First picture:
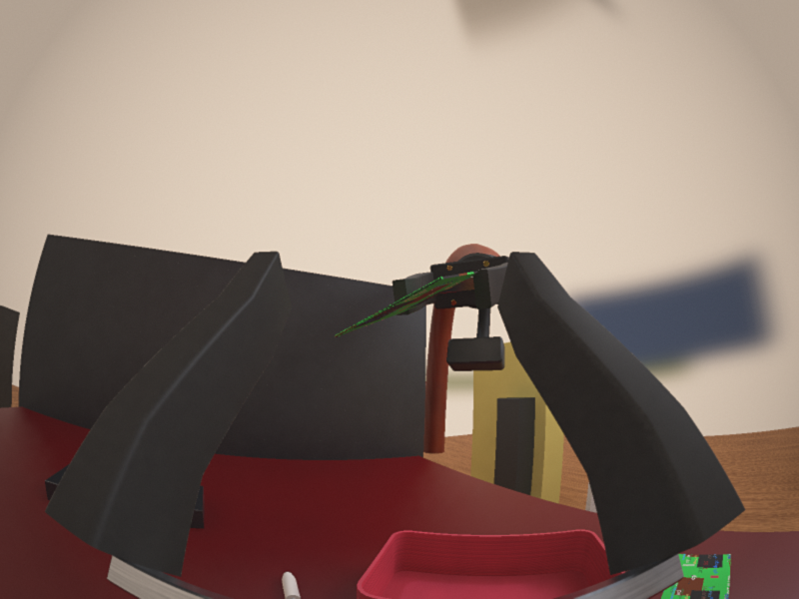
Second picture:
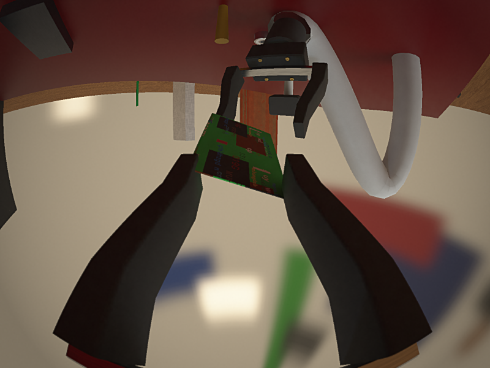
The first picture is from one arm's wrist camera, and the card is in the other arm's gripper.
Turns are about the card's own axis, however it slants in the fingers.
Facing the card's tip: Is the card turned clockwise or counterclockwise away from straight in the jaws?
counterclockwise
